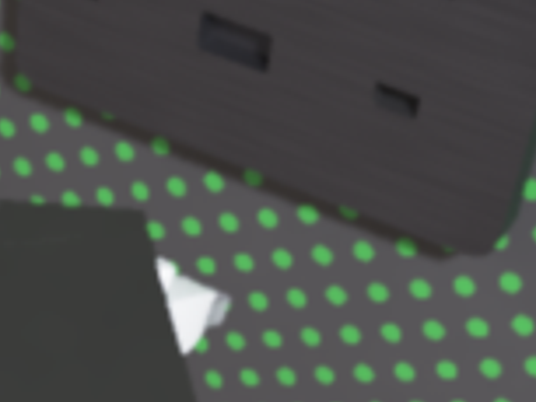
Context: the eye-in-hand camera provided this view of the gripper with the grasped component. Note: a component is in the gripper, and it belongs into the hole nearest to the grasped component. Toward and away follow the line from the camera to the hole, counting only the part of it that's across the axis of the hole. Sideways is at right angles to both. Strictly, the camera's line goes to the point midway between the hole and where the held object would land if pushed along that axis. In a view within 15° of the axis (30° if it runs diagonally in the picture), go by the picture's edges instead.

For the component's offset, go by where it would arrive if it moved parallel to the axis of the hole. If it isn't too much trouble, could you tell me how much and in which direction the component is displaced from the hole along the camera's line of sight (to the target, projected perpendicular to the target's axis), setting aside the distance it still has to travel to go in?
2.8 mm toward the camera
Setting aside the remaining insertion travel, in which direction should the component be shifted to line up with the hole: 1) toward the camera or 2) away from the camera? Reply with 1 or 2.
2
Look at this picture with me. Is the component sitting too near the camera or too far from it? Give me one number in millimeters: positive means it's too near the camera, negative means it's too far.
+2.8 mm
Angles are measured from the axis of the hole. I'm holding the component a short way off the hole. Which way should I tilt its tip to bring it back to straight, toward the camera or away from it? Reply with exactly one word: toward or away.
toward
